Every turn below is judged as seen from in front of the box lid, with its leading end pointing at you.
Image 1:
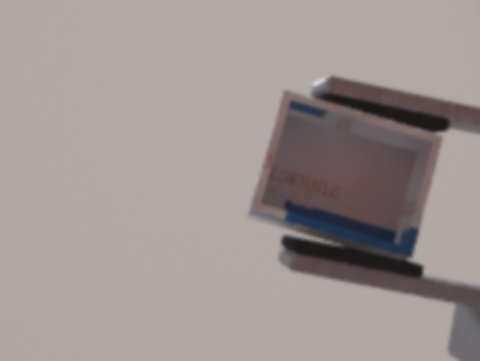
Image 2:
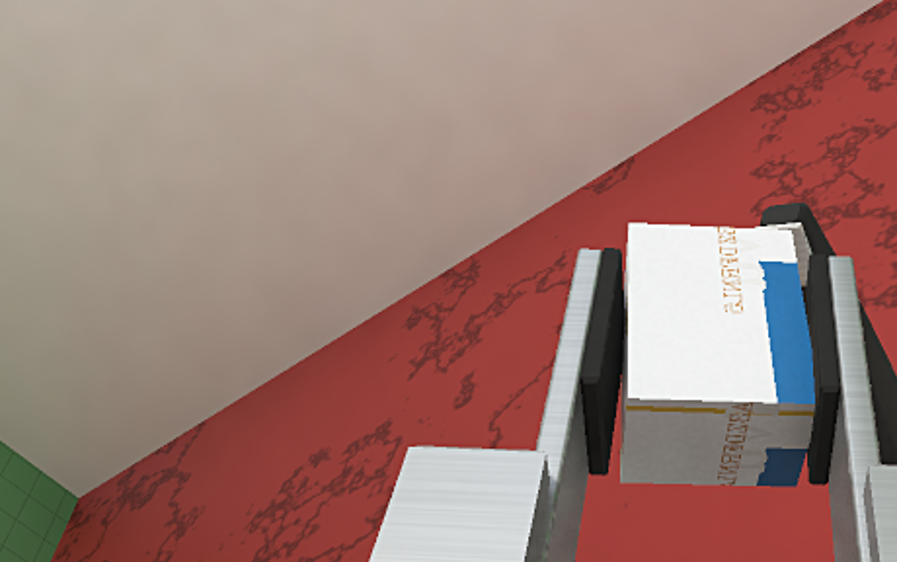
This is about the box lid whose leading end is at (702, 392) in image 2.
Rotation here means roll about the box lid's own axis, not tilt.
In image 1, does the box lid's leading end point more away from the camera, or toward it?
toward
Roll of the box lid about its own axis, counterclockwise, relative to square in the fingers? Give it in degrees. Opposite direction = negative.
-4.9
